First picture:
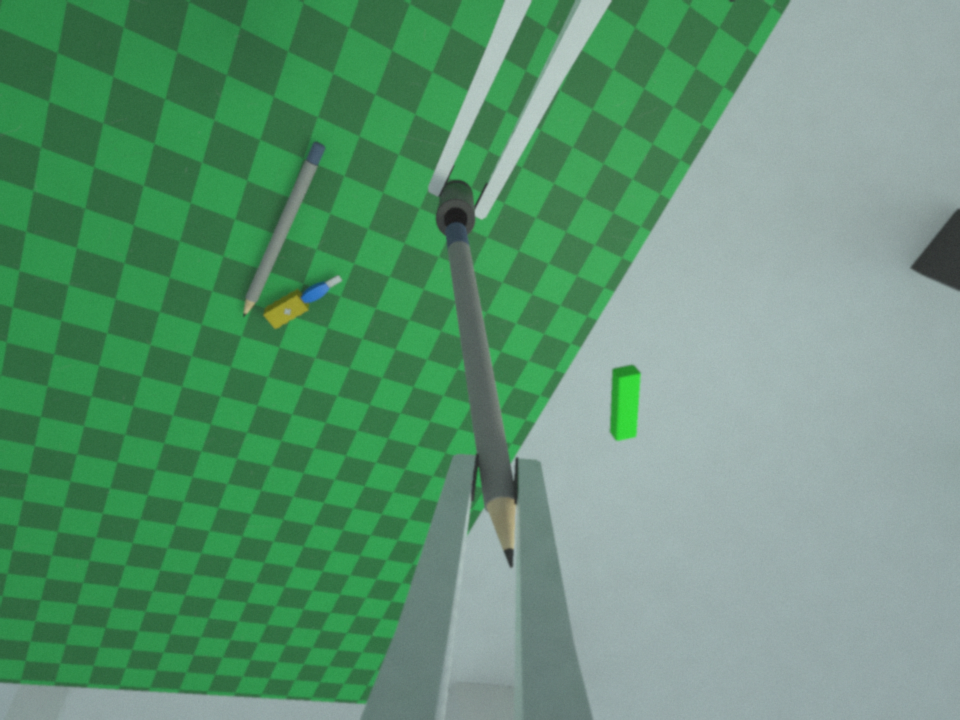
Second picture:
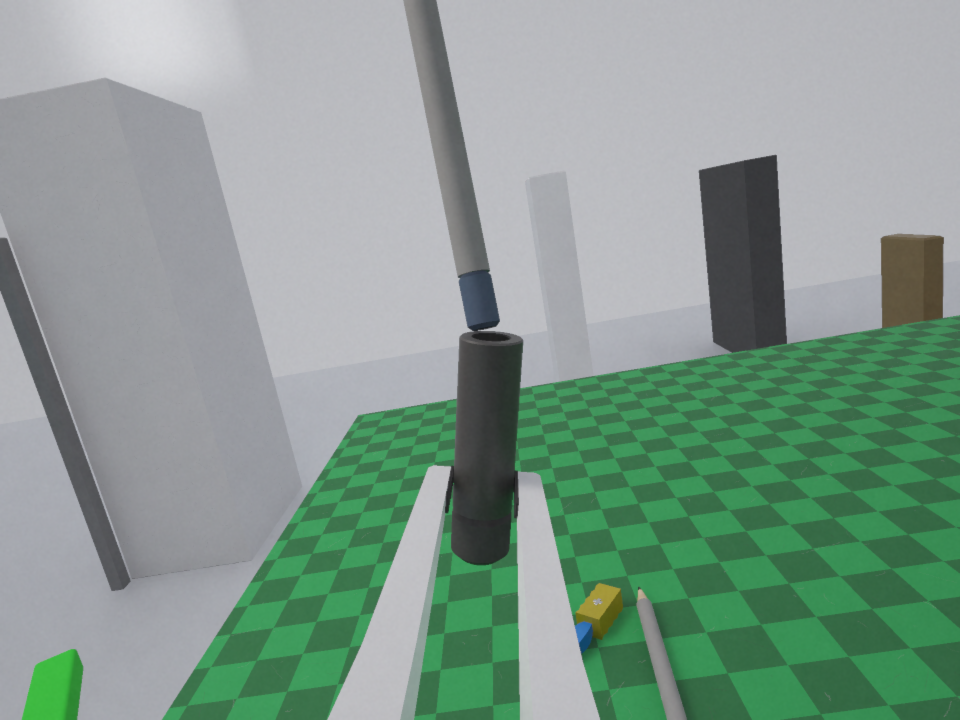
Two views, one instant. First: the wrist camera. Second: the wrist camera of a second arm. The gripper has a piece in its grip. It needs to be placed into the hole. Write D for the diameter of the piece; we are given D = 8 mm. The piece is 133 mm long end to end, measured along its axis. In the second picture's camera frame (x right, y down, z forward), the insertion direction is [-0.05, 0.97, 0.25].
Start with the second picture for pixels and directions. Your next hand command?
Tilt the piece's rear end 14 deg right and 16 deg towards the camera, pivoting on its leading end. Shift the piece 1.7 mm right and 3.5 mm towards the camera. Then guide it straight in.
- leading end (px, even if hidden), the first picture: (455, 230)
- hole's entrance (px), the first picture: (455, 219)
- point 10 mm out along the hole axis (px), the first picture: (455, 224)
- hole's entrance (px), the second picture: (491, 336)
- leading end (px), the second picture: (484, 328)
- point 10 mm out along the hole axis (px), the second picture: (493, 294)
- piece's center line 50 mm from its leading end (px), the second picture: (444, 125)
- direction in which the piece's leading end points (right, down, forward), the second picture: [0.19, 0.98, -0.04]
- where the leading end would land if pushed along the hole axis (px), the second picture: (484, 333)
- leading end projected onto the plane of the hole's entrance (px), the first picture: (455, 229)
